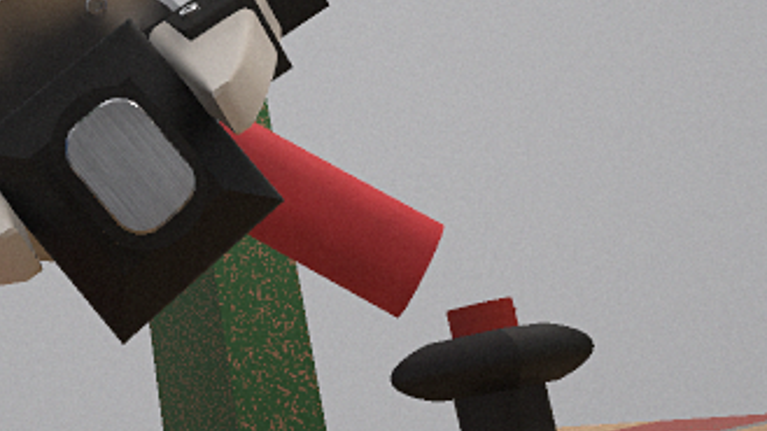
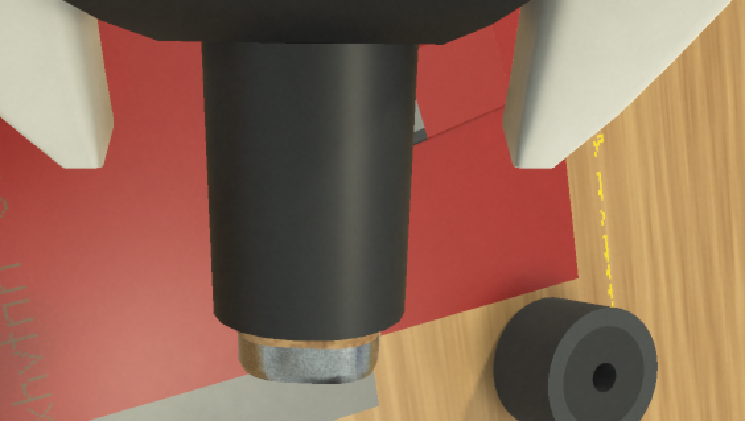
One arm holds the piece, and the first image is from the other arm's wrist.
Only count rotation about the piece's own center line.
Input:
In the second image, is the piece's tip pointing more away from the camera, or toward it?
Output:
away
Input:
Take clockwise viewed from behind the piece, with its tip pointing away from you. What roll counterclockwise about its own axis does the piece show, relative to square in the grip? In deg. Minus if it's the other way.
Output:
-6.2
